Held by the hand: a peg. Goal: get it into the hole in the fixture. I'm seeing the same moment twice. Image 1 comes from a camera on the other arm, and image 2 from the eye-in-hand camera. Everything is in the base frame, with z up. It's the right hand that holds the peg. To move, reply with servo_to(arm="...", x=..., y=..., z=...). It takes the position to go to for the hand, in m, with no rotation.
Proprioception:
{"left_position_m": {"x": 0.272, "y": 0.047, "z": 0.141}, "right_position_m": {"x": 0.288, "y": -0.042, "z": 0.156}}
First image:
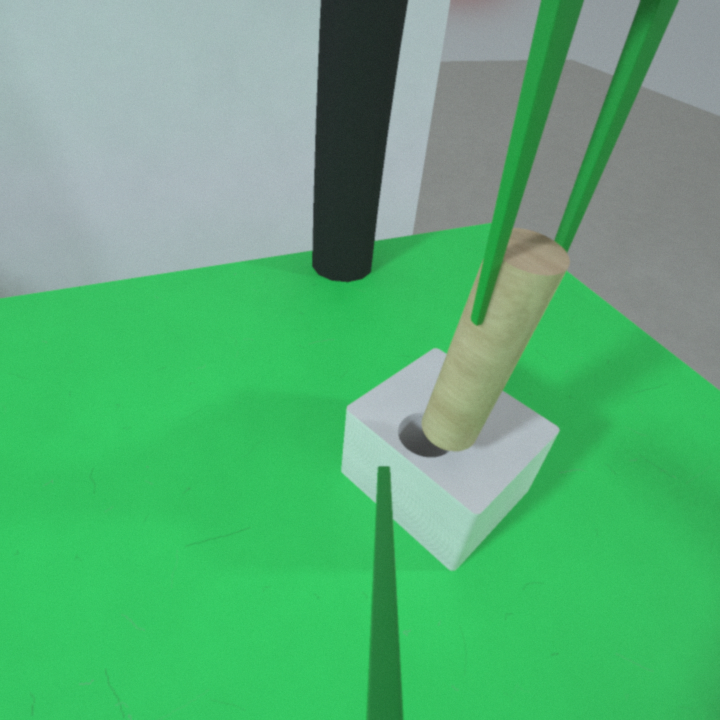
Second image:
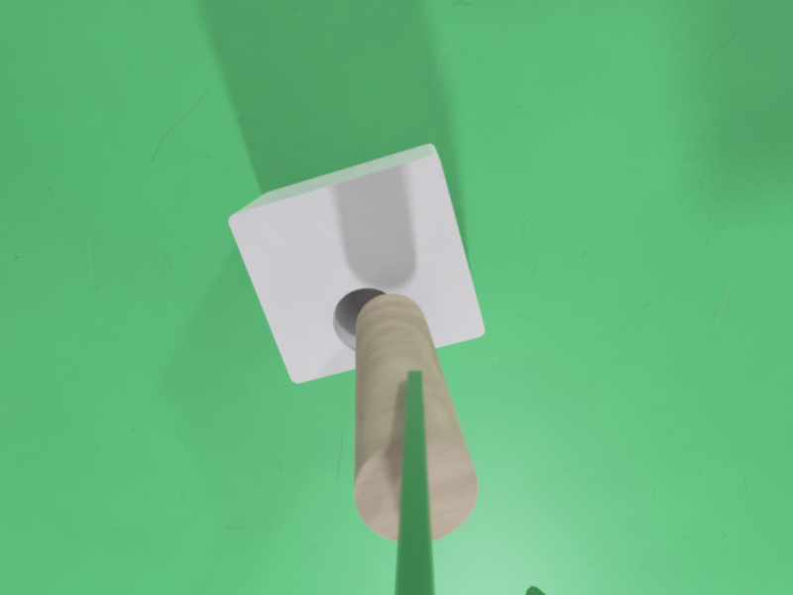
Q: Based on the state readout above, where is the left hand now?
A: {"x": 0.272, "y": 0.047, "z": 0.141}
